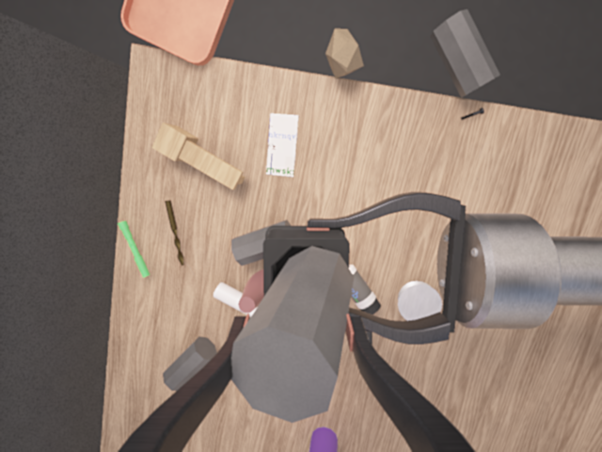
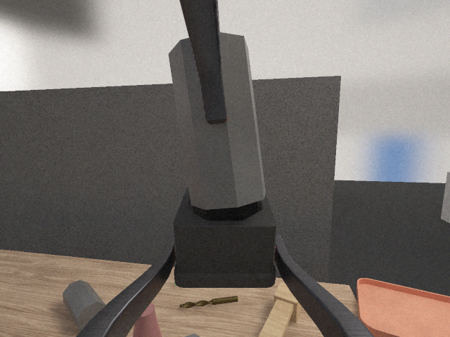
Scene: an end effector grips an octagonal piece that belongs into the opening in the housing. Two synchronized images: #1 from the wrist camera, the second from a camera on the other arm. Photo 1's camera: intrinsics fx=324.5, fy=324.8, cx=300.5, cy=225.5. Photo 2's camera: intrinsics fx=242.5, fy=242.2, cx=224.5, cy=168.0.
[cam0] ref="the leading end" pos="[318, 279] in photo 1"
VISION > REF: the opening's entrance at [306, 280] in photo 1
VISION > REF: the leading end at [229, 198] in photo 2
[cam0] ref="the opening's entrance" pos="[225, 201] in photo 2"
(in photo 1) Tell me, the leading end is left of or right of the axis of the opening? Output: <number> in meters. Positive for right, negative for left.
0.0073

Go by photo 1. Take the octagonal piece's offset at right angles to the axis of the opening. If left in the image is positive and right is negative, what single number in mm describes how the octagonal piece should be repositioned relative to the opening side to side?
+7.3 mm

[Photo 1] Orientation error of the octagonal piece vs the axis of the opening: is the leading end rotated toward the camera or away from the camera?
toward

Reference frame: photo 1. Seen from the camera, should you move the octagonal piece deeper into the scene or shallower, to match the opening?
Deeper

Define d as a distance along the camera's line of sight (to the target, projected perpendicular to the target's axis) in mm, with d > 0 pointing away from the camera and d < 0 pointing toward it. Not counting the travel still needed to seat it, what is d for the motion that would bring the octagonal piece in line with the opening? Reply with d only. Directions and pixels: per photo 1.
1.5
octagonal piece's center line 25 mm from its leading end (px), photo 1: [310, 301]
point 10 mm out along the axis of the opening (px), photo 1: [306, 286]
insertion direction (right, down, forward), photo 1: [-0.01, -0.17, 0.99]
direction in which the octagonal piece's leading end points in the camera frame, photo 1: [0.22, -0.29, 0.93]
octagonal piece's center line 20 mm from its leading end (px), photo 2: [224, 162]
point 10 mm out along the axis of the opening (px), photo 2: [225, 185]
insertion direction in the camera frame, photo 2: [0.00, 0.95, 0.32]
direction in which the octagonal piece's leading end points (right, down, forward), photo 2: [0.13, 0.99, 0.09]
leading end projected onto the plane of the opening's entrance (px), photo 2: [229, 207]
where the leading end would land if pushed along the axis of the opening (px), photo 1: [317, 276]

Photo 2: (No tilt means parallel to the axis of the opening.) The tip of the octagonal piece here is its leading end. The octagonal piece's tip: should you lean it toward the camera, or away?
away

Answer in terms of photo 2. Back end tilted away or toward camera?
away
